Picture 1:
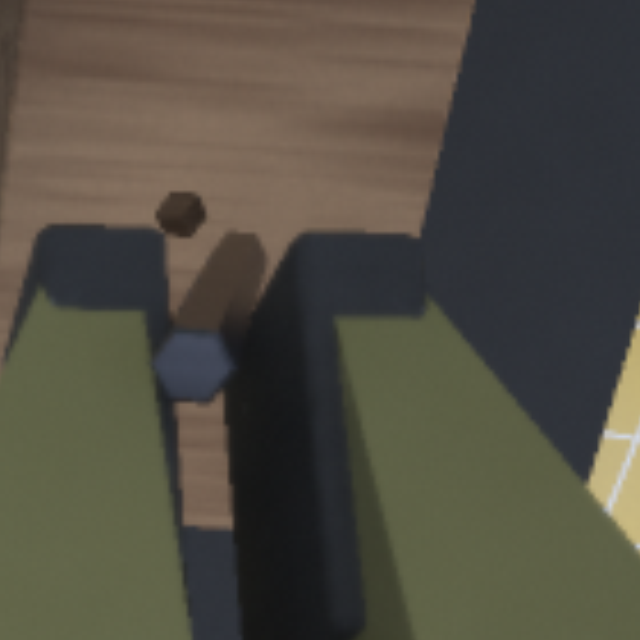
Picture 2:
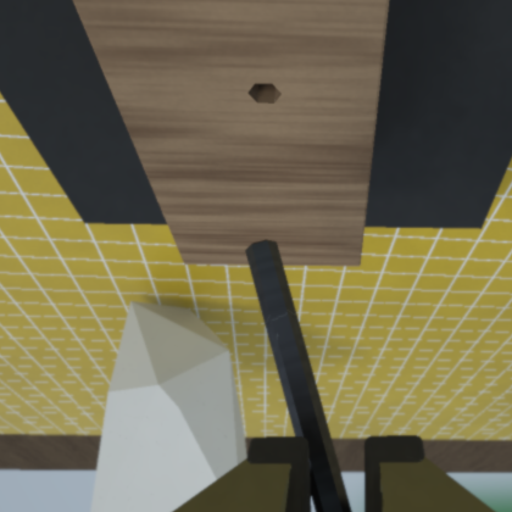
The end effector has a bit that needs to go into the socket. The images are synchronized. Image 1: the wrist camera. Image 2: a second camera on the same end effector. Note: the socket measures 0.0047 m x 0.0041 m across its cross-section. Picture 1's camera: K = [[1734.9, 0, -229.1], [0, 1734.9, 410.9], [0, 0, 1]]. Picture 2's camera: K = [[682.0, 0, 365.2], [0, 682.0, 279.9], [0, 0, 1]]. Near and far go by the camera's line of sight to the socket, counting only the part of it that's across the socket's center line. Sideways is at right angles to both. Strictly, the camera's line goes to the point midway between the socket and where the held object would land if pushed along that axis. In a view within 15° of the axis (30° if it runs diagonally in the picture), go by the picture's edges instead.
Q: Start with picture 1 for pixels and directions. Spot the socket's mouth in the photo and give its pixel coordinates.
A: (181, 214)
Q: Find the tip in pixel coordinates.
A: (239, 256)
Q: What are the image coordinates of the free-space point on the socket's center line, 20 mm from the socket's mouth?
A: (227, 300)
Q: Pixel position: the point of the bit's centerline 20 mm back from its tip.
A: (224, 290)
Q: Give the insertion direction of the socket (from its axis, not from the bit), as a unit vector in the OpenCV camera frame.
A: [0.03, -0.43, 0.90]
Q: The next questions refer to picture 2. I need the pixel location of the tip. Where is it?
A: (260, 244)
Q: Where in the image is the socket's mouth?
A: (264, 93)
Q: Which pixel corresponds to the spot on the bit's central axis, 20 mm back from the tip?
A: (301, 392)
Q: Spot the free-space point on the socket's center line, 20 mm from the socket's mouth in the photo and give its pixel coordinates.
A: (257, 218)
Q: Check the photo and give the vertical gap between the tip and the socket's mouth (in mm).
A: 21.5
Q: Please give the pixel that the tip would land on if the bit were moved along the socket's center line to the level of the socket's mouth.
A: (267, 112)
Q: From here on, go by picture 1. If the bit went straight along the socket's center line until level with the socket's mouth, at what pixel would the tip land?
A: (187, 169)
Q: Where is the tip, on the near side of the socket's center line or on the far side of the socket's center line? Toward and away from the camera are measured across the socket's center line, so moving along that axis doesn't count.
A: Near side
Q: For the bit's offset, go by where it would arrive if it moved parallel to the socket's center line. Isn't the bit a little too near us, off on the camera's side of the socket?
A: Yes
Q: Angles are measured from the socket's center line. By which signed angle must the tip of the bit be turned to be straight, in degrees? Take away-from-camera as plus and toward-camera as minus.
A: -20°
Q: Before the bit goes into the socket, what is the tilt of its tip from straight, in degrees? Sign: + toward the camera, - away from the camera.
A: -20°
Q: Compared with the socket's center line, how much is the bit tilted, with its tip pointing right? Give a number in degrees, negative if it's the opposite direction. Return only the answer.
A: 6
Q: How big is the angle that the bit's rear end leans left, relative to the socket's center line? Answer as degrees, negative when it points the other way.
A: 6
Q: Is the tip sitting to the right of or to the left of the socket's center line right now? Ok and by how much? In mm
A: 2.4 mm right
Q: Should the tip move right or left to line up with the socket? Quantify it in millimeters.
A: 2.4 mm left
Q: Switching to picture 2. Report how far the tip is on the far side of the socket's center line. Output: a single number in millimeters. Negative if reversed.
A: 4.1
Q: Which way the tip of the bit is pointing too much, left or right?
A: It points too much to the left.
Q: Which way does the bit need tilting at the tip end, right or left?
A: Right
